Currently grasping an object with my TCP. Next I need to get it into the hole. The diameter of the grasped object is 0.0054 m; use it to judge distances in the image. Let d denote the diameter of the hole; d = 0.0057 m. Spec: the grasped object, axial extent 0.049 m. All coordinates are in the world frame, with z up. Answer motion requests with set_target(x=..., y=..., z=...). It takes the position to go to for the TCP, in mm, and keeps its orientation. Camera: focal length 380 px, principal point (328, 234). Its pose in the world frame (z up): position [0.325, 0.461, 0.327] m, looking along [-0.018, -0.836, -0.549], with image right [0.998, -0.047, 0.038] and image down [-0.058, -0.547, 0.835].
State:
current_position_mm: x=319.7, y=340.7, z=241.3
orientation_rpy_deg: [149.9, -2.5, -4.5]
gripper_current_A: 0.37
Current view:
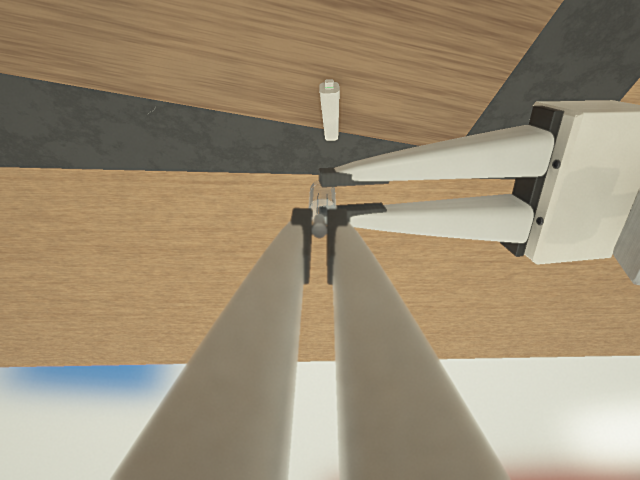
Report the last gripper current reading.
0.37 A
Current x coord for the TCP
319.7 mm
